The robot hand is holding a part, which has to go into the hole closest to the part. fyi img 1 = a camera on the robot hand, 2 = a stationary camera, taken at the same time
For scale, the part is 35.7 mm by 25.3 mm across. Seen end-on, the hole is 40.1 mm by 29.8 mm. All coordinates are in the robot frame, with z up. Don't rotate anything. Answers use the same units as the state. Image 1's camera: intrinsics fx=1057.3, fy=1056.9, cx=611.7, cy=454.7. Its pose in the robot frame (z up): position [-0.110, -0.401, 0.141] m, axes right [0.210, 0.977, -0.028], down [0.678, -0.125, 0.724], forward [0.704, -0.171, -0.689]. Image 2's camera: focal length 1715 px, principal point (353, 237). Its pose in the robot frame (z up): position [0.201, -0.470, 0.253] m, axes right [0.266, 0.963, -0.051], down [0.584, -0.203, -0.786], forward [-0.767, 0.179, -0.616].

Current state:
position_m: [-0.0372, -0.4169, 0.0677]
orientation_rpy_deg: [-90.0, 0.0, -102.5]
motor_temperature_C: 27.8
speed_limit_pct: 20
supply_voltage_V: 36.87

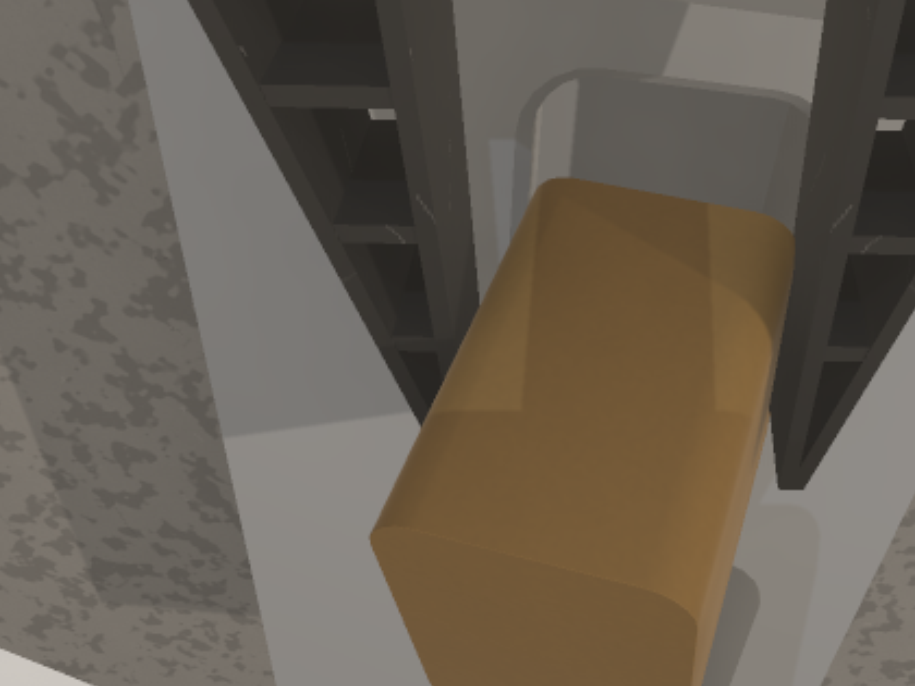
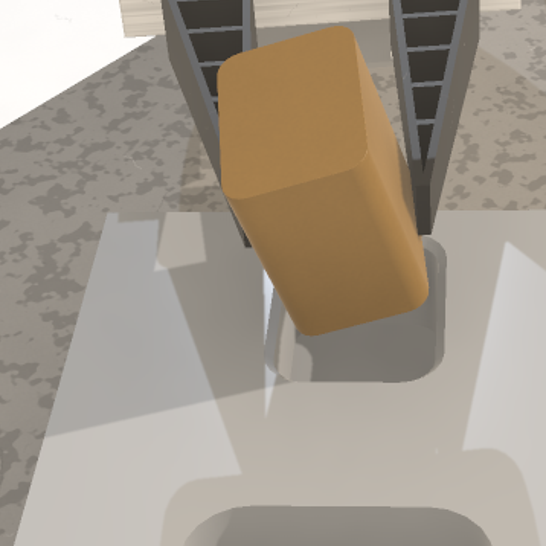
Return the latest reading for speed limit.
20%
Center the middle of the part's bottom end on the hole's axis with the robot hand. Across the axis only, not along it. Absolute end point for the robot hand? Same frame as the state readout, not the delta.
[-0.0363, -0.4173, 0.0677]
